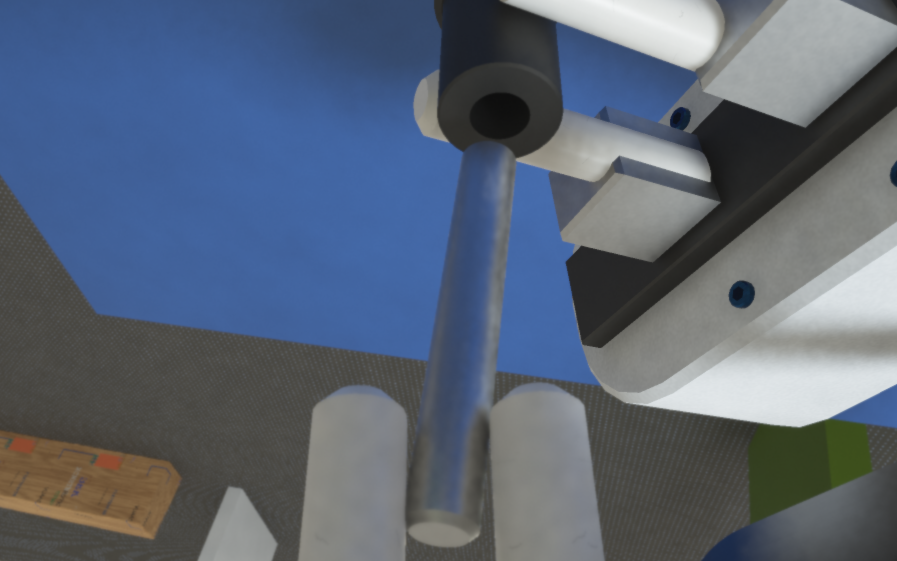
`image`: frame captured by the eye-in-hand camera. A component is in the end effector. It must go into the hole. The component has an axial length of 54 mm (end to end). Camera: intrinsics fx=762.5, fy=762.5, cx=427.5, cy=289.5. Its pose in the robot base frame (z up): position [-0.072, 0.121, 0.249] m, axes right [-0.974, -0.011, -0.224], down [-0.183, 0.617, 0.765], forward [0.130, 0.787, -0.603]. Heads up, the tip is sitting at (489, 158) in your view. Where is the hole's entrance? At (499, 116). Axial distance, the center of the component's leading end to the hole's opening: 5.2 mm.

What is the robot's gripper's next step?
Tilt the component's back end 5° right and 3° to the far side, pivoting on its tip. Shift the component 1.5 mm right and 2.9 mm to the near side. Then guide it straight in.
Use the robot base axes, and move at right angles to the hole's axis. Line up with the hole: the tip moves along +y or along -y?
-y
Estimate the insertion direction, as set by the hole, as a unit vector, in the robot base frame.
[0.18, -0.03, -0.98]
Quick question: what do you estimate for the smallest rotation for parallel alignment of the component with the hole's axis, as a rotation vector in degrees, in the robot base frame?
[-2, -5, 0]
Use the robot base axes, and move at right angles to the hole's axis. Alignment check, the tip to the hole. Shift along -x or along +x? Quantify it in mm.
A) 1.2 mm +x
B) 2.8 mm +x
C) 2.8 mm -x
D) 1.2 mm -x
D
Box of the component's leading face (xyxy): [468, 141, 510, 174]
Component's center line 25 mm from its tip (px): (470, 299)
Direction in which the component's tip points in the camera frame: [0.14, -0.77, 0.62]
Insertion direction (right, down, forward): [0.05, -0.80, 0.59]
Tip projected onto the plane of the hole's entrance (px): (489, 132)
